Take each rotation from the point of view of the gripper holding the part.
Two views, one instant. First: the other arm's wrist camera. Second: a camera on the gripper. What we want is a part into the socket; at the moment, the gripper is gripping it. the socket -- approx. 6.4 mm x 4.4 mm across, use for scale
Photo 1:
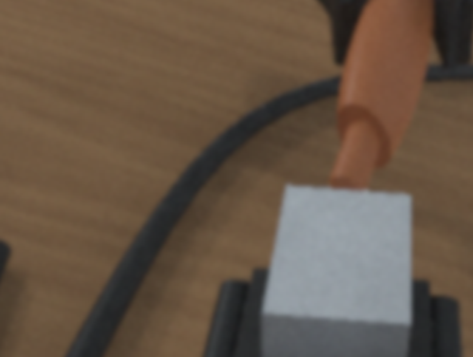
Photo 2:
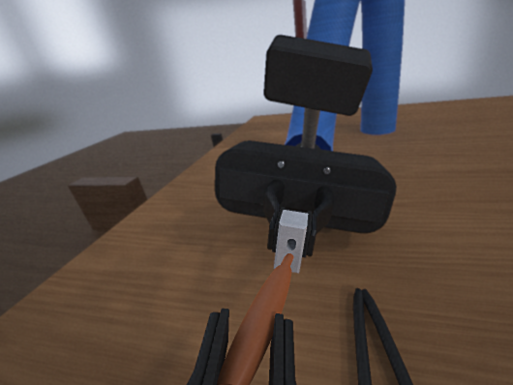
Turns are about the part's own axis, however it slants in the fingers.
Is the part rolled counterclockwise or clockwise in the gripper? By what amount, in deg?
Clockwise, 26°

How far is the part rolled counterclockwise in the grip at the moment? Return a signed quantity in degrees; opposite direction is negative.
-26
